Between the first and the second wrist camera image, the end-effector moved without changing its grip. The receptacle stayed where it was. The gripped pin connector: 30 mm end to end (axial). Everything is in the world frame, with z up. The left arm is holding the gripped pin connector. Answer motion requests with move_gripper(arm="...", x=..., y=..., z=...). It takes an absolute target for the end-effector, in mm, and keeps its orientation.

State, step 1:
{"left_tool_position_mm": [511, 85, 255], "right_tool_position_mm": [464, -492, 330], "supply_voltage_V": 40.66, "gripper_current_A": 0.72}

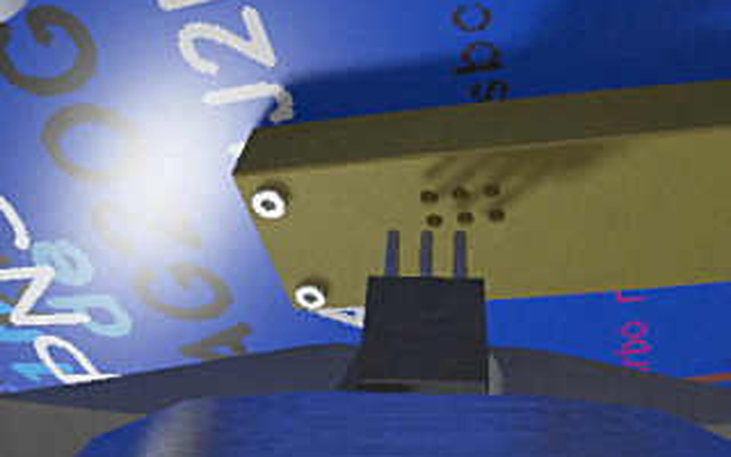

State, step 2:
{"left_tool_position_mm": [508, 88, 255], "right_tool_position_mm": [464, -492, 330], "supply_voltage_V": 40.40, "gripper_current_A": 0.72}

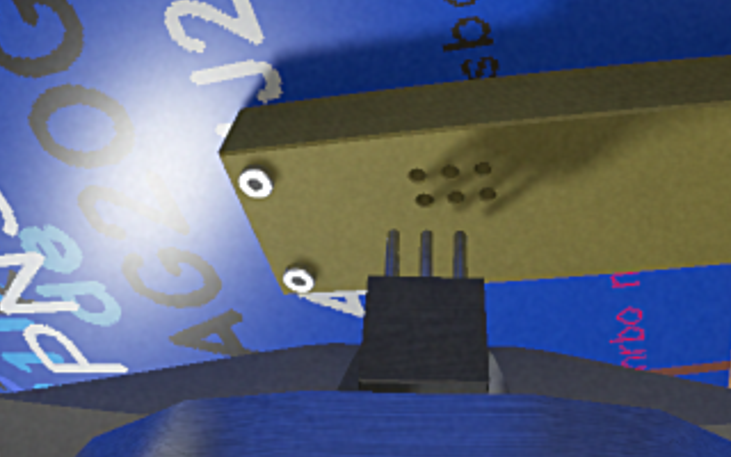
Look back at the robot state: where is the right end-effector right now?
[464, -492, 330]
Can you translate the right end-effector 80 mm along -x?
move_gripper(arm="right", x=384, y=-492, z=330)
